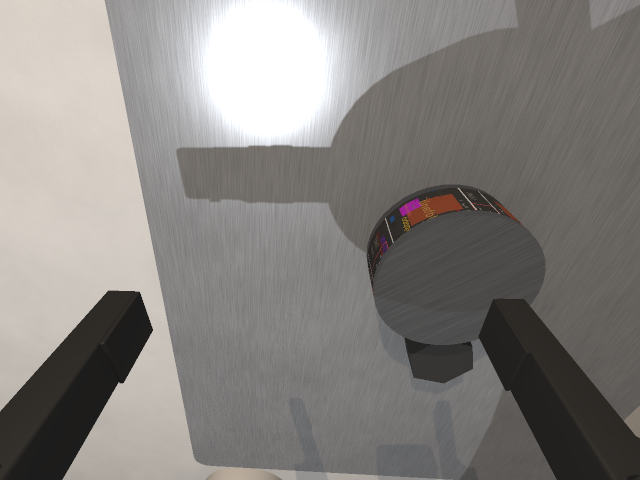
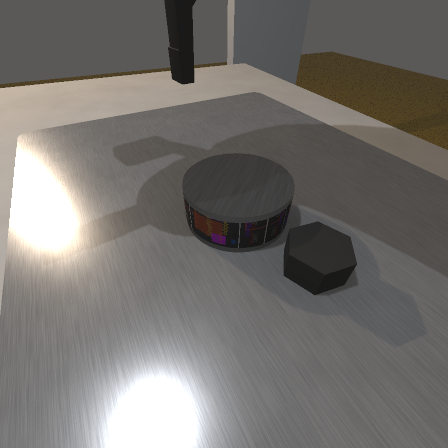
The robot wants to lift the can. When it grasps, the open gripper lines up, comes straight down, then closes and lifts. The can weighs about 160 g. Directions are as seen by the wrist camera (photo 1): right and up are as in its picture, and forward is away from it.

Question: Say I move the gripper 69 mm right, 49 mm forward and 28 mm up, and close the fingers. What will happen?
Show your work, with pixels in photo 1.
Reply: Open fingertips: [364, 222] and [589, 227]
Their height above the table: 40 mm
Way in: clear.
Between the pads: nothing. They close 5 mm short of it.
Answer: The fingers miss it, and close on air.

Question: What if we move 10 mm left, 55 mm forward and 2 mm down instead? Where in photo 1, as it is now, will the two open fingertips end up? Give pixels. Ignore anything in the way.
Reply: [188, 288] and [404, 293]

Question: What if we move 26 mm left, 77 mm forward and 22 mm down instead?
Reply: [173, 321] and [361, 325]
